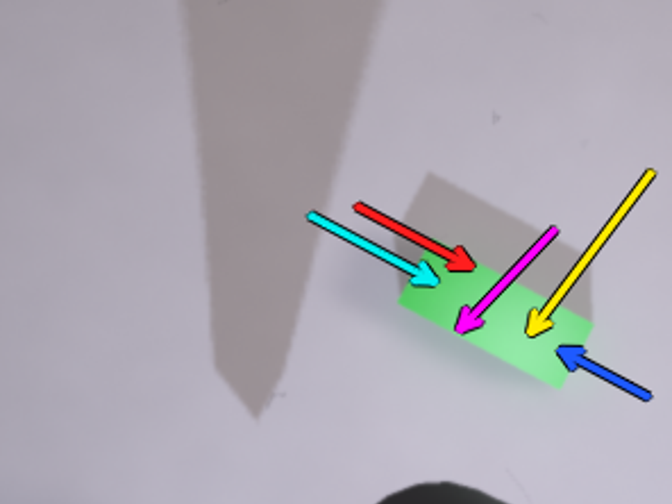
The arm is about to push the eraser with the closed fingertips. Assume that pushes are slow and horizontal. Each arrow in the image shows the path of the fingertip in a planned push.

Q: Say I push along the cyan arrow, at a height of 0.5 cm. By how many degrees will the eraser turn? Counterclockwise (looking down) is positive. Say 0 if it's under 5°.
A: 0
